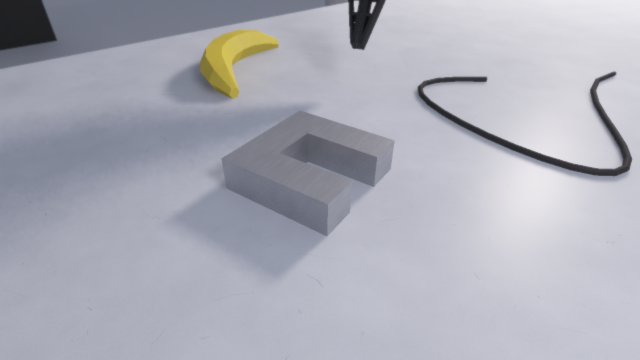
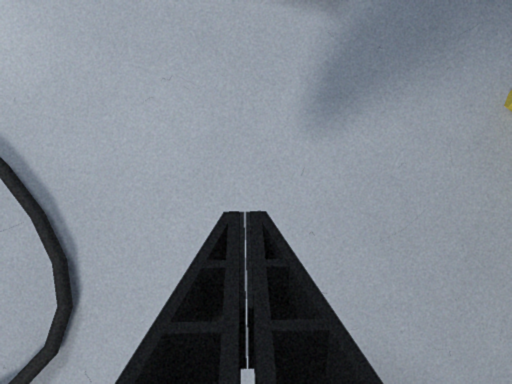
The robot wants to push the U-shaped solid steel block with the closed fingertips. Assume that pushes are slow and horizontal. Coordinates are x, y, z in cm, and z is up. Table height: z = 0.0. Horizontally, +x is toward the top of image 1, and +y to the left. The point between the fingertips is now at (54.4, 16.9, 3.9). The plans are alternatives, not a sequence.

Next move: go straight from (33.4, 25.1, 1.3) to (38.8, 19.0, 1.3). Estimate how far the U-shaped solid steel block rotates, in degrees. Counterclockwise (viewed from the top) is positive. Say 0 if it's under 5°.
36

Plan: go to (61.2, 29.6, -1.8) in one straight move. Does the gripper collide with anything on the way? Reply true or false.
true

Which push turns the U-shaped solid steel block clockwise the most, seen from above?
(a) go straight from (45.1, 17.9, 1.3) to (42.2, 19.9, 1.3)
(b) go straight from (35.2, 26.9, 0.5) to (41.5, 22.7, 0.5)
(b)

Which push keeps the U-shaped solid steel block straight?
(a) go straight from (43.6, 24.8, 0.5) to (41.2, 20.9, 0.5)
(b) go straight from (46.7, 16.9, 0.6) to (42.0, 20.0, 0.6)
(b)
